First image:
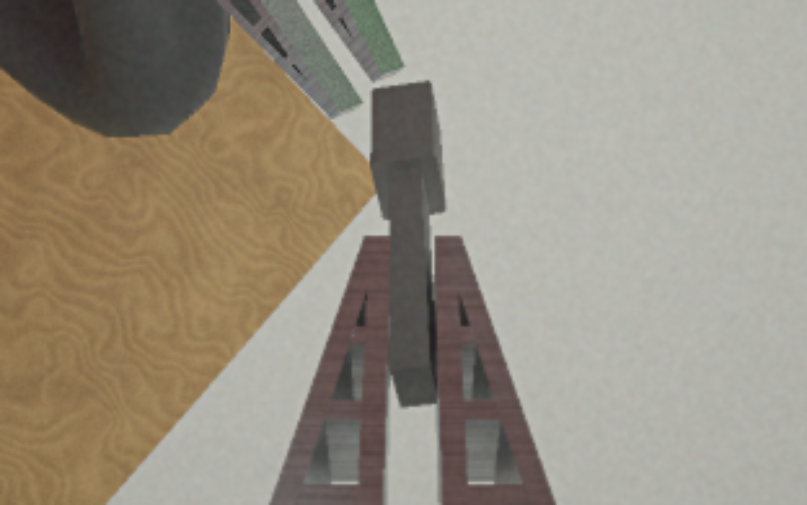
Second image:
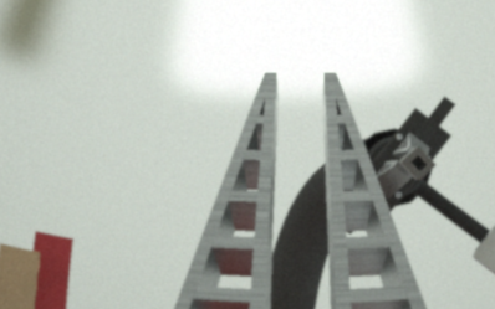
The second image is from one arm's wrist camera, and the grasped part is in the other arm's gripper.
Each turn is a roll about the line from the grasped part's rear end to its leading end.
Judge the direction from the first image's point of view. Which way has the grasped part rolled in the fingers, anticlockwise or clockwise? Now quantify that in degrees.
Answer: 9° anticlockwise
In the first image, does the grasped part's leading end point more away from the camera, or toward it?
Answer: Away
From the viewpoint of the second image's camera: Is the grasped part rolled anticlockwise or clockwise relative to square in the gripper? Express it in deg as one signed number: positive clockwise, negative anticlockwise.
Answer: +9
